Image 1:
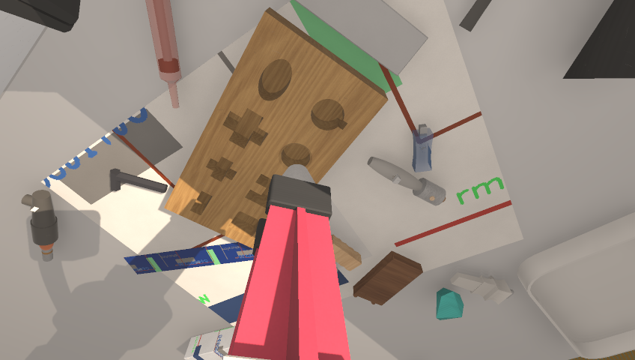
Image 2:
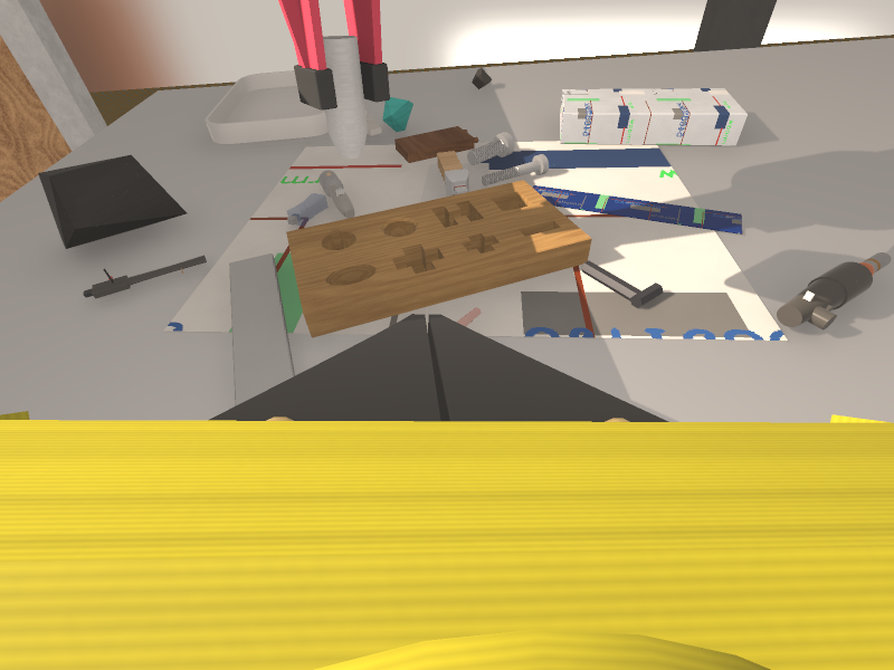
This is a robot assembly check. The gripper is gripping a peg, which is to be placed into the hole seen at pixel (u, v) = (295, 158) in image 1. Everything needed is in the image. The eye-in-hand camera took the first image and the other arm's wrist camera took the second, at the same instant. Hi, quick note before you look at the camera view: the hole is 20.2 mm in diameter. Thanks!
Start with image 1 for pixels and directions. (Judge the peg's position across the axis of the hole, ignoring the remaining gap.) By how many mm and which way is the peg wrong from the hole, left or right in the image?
2.3 mm right

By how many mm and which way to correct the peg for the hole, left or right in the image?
2.3 mm left

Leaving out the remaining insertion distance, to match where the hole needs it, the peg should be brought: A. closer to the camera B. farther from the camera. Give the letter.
B

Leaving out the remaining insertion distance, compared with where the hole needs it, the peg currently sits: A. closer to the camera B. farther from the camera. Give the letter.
A

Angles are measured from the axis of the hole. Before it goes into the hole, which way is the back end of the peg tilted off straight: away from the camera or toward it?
The back end is tilted 6° away from the camera.
